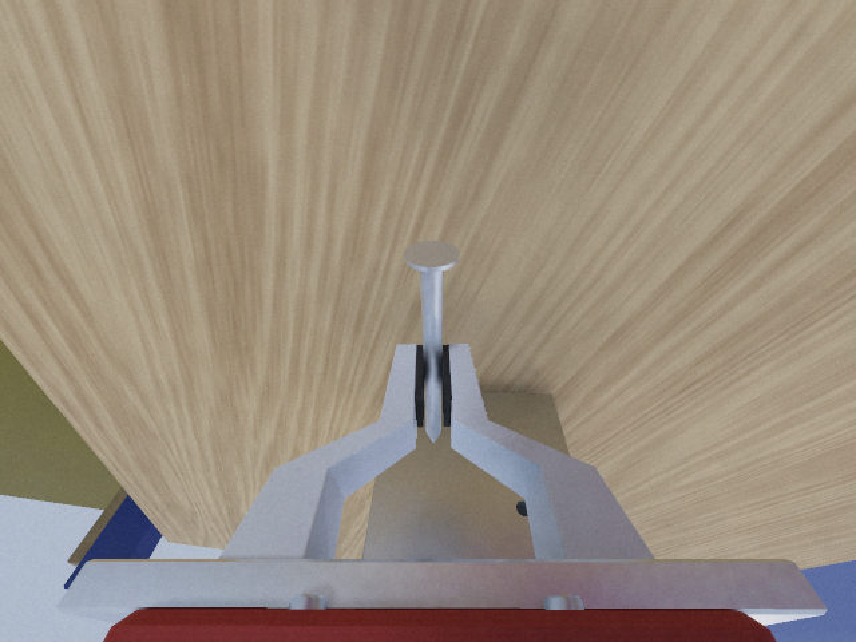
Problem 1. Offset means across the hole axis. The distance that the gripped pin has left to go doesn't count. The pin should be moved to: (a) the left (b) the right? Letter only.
b

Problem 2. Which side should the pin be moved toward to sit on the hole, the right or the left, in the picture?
right
